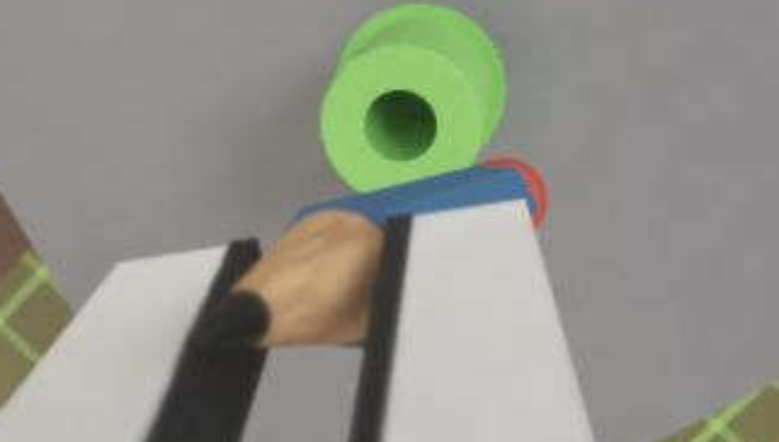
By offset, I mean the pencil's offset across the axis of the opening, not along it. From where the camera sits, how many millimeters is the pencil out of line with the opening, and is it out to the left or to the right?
15.0 mm, to the right
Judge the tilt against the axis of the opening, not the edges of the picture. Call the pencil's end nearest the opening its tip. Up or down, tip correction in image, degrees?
Up 12.3°
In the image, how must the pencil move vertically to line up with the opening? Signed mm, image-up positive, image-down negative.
+2.3 mm
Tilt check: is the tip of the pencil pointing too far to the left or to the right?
right
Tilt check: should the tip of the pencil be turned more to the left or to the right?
left
